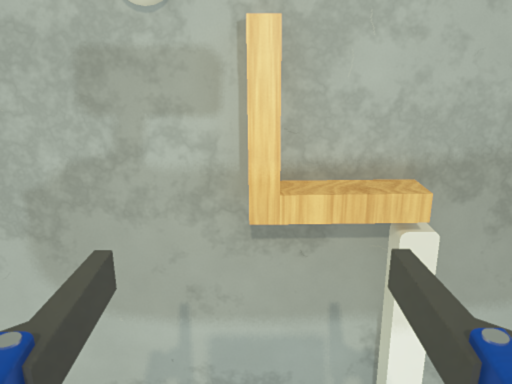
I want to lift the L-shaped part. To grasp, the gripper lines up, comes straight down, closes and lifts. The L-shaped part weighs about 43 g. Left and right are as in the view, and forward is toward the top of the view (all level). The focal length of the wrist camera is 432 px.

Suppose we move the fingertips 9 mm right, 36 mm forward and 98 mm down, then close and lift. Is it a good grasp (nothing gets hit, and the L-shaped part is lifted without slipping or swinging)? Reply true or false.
true

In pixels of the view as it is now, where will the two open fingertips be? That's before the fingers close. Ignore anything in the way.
(187, 105) and (351, 104)
